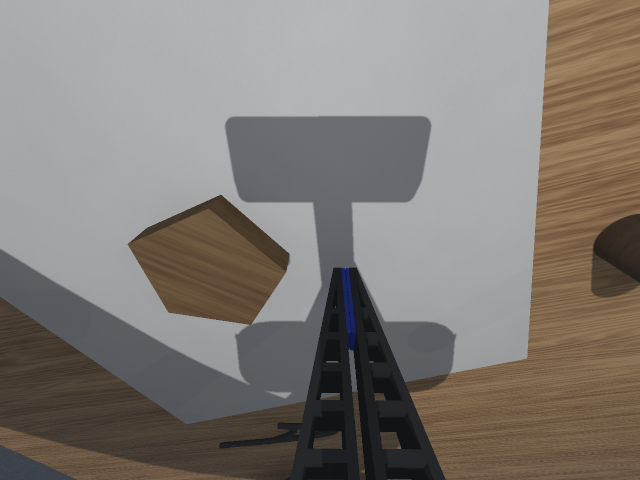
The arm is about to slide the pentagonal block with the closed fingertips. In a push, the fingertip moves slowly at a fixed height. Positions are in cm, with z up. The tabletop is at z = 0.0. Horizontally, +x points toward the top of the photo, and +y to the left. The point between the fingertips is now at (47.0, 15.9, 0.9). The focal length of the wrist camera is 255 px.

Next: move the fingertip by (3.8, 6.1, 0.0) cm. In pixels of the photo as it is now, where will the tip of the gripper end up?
(196, 202)

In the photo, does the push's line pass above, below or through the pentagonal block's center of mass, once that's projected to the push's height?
Above it

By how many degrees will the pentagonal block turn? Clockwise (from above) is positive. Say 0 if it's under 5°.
-50

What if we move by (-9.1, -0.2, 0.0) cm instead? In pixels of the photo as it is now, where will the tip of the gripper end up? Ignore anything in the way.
(341, 381)

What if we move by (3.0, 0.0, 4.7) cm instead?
(363, 307)
